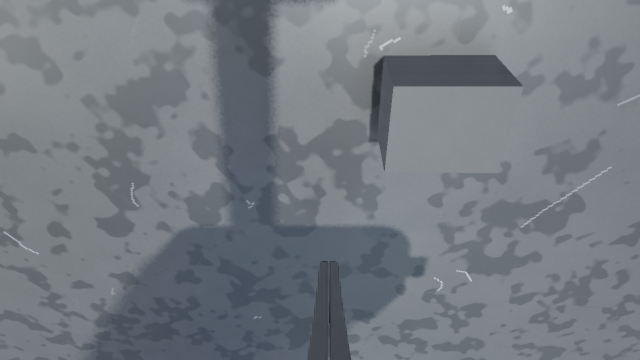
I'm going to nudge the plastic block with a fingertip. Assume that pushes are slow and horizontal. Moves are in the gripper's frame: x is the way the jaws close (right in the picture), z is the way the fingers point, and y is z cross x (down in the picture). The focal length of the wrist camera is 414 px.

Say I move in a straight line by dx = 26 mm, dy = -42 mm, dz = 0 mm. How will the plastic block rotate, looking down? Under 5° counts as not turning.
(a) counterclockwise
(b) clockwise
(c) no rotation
c

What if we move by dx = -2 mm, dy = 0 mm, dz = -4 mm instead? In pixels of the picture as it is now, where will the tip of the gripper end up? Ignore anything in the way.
(322, 277)
